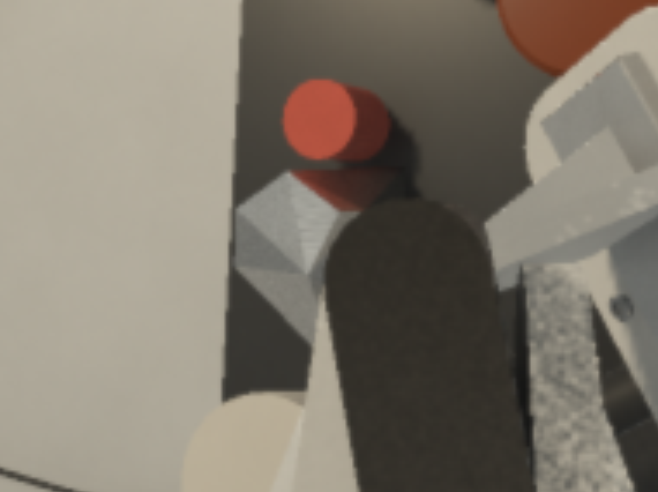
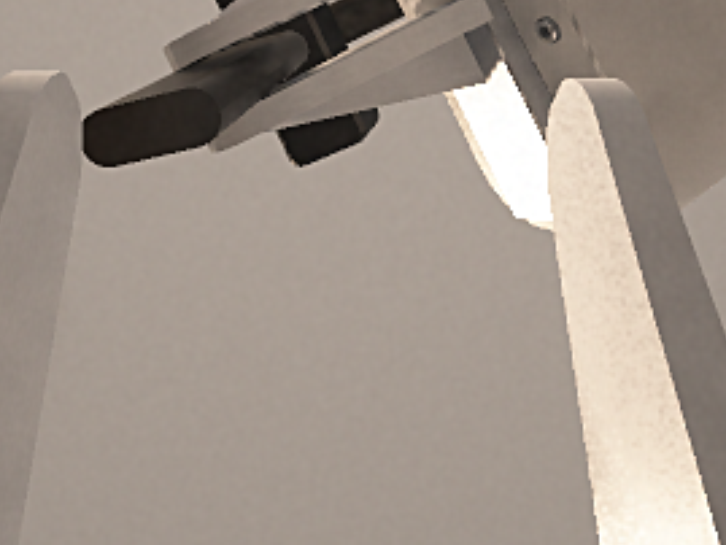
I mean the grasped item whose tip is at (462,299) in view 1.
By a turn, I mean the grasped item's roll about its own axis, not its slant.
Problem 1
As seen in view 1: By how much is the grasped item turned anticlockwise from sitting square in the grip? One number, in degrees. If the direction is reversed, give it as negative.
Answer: 12

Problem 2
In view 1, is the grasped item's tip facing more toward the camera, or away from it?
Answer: Away

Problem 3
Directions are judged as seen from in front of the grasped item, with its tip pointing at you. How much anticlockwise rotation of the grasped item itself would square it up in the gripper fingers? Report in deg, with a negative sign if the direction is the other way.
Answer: 12

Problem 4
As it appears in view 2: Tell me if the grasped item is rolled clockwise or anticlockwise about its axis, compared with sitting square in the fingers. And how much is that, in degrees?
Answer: 12° clockwise
